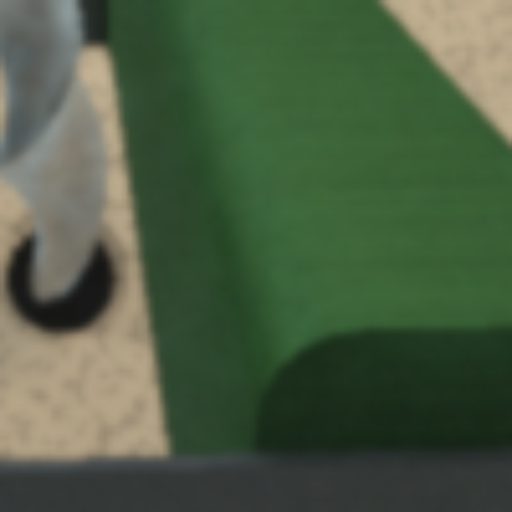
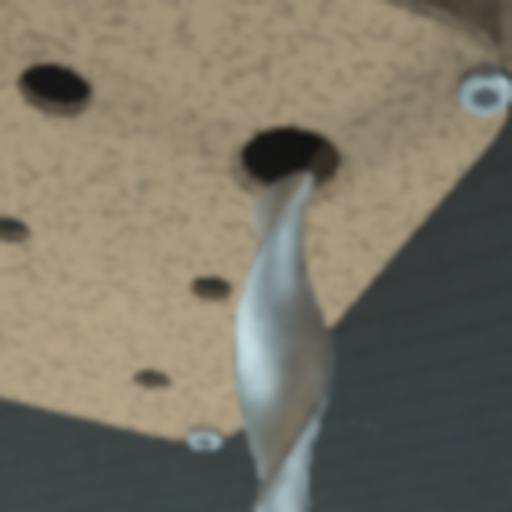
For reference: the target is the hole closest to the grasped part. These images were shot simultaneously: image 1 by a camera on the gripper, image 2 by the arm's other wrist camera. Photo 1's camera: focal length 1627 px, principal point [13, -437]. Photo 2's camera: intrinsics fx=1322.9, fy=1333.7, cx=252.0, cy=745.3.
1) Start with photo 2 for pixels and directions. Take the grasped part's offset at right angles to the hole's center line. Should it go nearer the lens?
Yes

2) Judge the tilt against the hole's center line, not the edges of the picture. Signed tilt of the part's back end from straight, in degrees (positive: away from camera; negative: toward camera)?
+4.4°

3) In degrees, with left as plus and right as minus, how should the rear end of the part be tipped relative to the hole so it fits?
+5.0°

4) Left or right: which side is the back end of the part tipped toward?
Right

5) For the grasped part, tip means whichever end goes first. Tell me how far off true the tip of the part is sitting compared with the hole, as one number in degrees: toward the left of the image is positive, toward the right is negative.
5.0°
